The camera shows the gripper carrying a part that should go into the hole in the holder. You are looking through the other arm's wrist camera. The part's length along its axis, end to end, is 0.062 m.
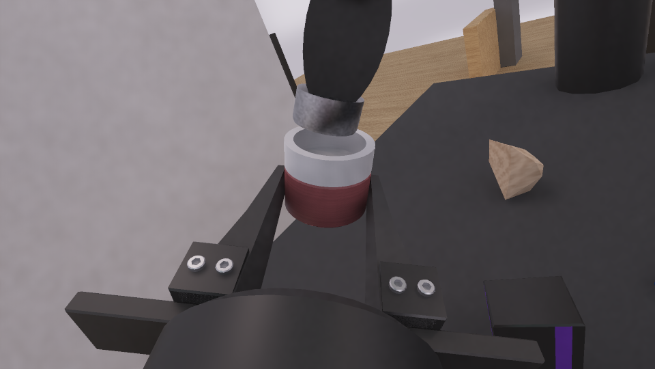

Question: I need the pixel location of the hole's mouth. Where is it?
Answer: [330, 139]
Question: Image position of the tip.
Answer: [324, 125]
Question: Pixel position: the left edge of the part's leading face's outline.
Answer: [293, 118]
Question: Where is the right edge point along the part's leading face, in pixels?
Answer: [354, 131]
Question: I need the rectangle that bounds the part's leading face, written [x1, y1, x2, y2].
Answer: [293, 115, 354, 136]
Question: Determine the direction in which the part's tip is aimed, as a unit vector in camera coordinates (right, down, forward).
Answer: [-0.20, 0.88, 0.42]
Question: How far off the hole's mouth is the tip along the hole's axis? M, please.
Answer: 0.0058 m
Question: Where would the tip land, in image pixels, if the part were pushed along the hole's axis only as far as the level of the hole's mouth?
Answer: [323, 137]
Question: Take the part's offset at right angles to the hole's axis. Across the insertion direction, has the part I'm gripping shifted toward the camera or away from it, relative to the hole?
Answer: It has shifted away from the camera.
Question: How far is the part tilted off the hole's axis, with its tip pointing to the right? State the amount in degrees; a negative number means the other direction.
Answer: -7.7
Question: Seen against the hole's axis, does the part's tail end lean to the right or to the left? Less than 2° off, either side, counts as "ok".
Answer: right
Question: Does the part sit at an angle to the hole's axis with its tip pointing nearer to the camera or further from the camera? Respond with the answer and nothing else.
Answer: nearer
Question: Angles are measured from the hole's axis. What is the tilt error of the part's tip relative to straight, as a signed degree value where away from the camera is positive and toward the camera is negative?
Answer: -5.3°
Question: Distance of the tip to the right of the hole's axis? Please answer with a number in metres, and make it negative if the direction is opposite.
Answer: -0.0027
